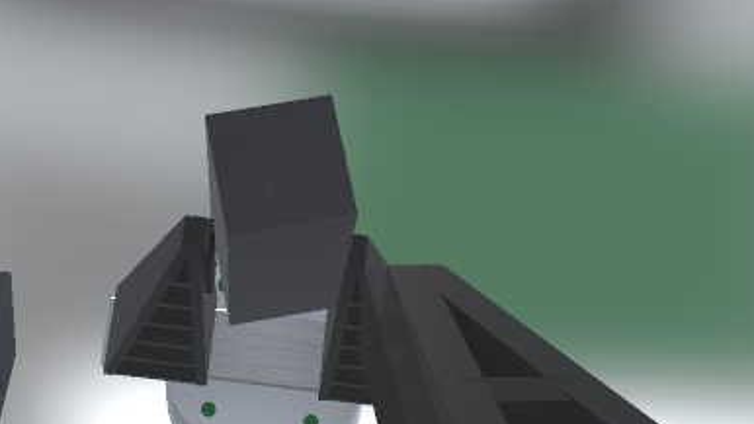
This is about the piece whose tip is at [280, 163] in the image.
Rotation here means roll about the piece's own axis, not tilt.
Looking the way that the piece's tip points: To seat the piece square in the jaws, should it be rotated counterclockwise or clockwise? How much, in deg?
counterclockwise, 17 degrees

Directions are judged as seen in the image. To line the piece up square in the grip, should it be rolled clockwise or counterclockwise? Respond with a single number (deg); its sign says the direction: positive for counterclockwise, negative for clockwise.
-17

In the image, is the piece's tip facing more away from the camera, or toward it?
toward

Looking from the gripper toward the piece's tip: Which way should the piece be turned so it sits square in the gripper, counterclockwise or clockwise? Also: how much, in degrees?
counterclockwise, 17 degrees
